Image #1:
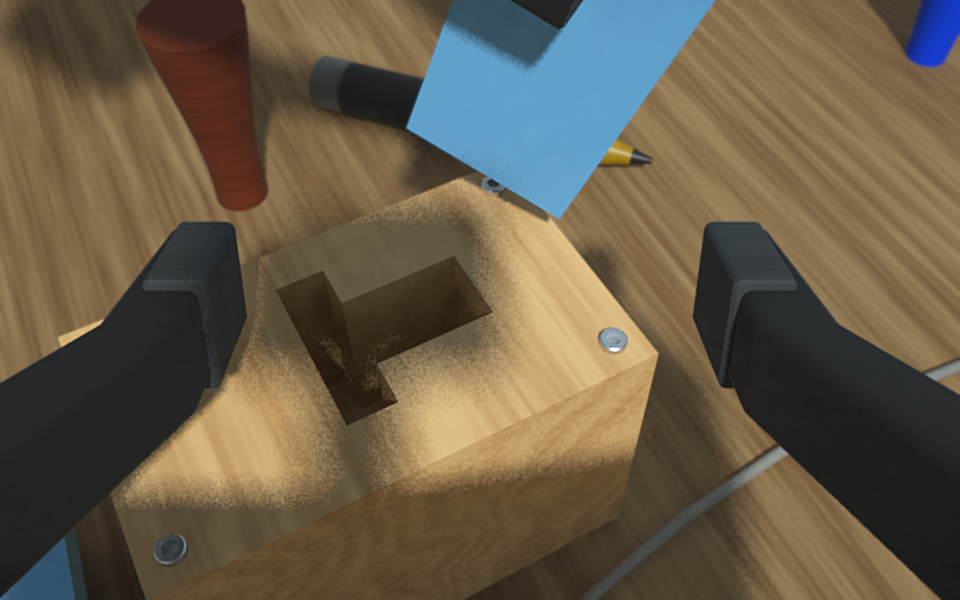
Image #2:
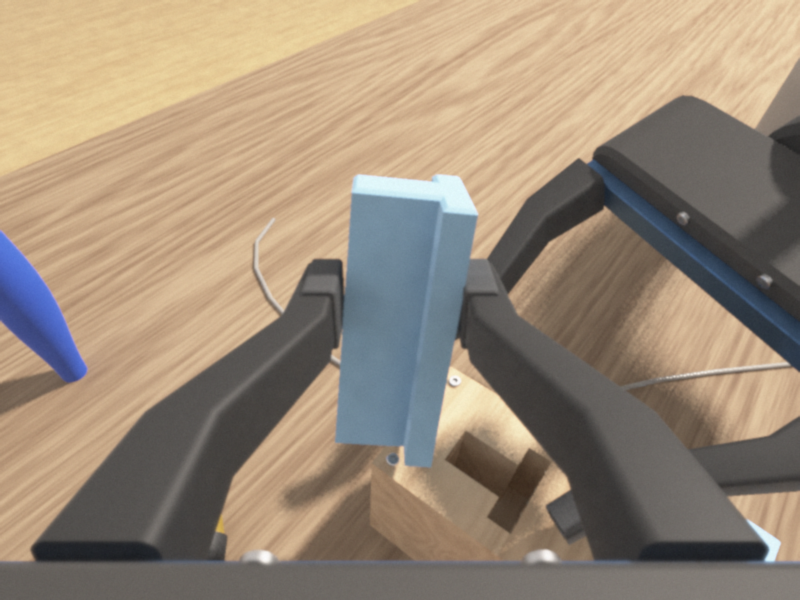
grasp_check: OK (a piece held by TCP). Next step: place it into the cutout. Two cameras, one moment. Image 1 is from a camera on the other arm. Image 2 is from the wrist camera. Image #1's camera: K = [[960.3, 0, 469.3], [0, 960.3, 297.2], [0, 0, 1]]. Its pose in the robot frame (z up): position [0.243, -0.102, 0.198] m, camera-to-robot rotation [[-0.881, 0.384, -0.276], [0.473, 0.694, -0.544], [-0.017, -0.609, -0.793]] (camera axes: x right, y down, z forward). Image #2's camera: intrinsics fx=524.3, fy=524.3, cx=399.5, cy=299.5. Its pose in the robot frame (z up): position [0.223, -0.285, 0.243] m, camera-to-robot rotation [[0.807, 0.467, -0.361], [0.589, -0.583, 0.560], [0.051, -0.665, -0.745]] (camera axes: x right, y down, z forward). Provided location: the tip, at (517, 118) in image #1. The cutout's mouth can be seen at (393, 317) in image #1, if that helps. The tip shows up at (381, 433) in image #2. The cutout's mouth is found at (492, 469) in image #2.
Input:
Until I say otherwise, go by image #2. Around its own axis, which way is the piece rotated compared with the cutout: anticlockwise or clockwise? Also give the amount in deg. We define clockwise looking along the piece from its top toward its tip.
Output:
37 degrees anticlockwise

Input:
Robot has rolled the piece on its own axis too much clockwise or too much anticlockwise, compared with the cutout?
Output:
anticlockwise

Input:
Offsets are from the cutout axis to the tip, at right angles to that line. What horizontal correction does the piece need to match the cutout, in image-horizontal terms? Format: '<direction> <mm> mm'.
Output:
right 40 mm

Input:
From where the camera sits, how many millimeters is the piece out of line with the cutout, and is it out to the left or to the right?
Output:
40 mm, to the left

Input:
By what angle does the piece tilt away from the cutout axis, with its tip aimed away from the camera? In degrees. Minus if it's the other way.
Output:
-20

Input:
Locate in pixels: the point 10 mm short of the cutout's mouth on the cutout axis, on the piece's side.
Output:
(497, 457)

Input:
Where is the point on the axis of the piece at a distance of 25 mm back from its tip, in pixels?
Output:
(389, 373)

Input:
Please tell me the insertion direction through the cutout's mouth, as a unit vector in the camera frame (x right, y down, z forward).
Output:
[-0.05, 0.66, 0.75]

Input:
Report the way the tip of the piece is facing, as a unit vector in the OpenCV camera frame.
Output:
[-0.11, 0.88, 0.47]

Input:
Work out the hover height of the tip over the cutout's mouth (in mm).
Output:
15

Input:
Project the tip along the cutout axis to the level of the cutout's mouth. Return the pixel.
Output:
(380, 452)

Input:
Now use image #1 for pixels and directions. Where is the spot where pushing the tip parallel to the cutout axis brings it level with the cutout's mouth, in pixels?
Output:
(515, 177)

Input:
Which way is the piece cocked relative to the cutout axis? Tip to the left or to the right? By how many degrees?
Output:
16 degrees left

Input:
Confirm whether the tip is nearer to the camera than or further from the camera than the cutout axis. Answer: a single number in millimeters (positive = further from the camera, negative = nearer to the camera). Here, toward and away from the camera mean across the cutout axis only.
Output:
33

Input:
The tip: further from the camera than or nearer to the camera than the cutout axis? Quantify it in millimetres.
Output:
33 mm further
